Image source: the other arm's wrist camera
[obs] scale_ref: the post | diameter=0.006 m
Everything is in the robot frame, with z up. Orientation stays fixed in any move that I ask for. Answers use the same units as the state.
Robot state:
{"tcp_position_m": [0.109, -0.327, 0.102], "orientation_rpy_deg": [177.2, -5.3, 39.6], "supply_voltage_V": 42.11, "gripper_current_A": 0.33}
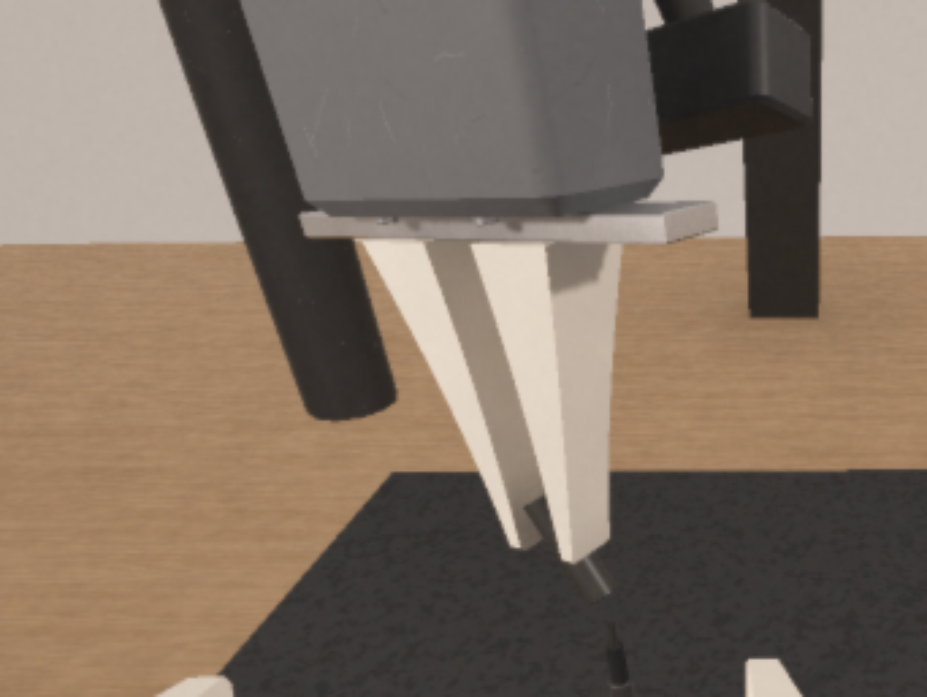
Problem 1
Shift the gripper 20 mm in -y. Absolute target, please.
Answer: [0.109, -0.347, 0.102]
